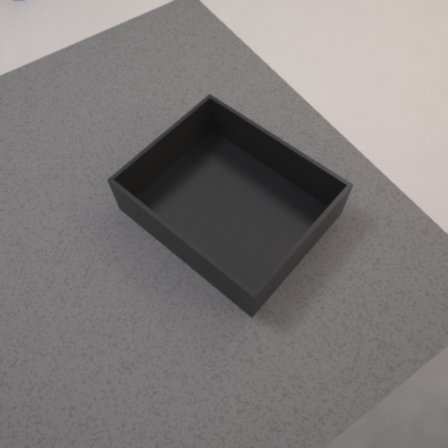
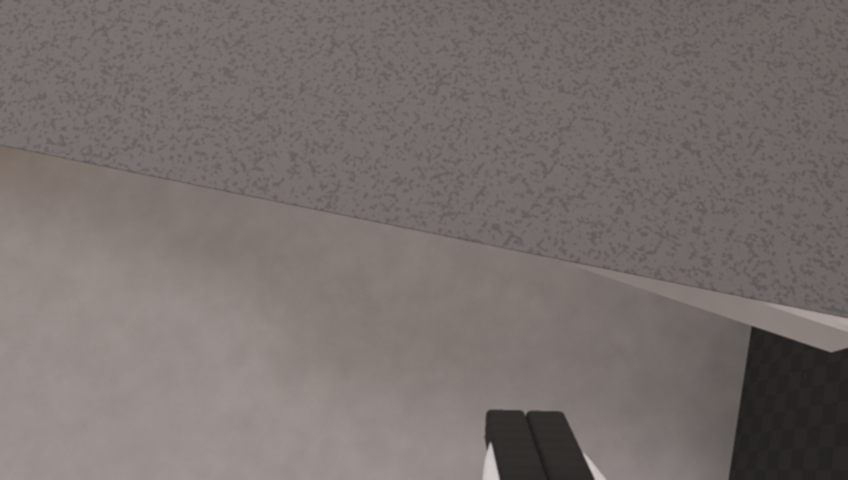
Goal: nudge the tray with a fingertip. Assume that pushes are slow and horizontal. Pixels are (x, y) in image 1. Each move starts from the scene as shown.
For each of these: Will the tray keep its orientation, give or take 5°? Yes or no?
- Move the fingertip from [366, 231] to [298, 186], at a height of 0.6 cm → No
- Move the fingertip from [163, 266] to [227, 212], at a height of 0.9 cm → Yes
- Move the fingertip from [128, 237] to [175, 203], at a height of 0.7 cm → No
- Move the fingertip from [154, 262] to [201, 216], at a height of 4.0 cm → Yes
